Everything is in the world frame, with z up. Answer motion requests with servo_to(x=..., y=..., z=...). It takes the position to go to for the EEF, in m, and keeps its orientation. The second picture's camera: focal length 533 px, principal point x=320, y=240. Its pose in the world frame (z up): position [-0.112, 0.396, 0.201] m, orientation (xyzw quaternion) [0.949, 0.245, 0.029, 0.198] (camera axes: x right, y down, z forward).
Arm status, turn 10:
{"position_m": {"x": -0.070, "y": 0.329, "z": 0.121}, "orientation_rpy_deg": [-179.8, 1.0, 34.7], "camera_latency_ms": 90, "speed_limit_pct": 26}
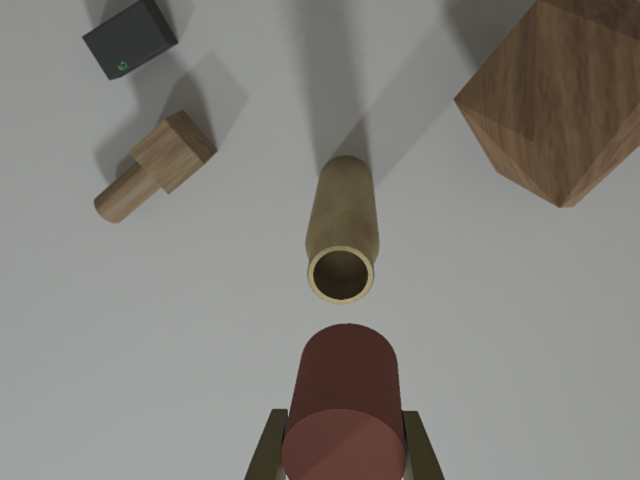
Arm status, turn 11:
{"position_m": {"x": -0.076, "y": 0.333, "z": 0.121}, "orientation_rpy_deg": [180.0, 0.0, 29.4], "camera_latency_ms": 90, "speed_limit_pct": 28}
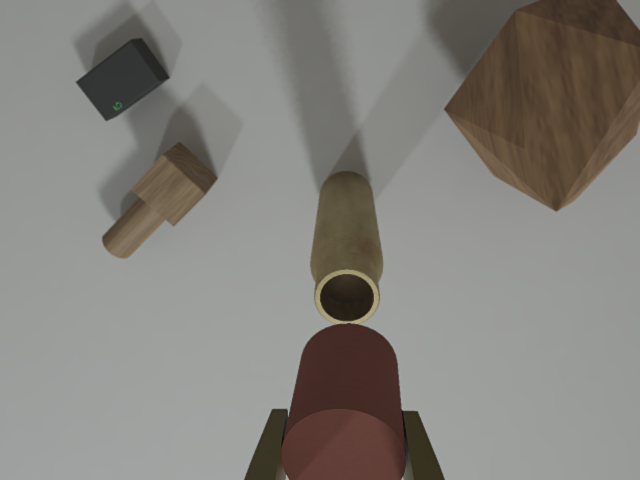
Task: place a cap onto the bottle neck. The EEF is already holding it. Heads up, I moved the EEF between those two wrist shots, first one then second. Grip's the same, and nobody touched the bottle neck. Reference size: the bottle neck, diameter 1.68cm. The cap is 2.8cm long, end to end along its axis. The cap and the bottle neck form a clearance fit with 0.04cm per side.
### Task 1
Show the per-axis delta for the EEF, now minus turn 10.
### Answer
{"x": -0.006, "y": 0.004, "z": 0.000}

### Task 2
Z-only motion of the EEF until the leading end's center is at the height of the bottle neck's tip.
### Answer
servo_to(x=-0.076, y=0.333, z=0.099)
